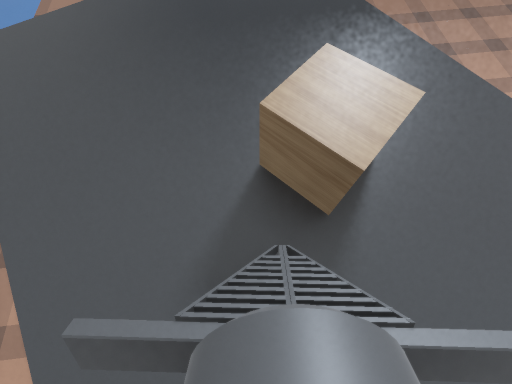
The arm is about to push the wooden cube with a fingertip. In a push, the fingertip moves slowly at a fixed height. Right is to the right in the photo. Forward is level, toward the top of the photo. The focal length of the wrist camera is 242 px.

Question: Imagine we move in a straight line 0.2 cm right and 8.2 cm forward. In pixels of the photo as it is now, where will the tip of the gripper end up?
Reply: (279, 114)

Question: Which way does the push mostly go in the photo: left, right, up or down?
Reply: up

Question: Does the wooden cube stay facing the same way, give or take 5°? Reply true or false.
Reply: false

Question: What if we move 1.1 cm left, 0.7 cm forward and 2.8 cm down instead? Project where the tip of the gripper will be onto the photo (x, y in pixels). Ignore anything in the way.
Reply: (259, 246)

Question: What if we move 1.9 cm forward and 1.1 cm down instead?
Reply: (278, 217)
